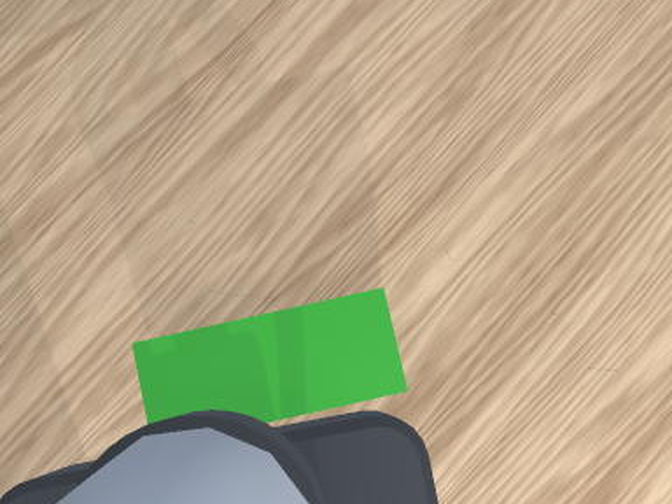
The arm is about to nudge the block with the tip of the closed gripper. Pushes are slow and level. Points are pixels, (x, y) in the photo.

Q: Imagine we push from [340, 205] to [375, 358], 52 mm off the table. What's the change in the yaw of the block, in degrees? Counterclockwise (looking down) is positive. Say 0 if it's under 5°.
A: -26

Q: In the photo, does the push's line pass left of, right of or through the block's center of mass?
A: Right of it

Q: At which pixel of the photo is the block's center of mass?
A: [272, 368]

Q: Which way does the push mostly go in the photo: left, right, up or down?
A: down
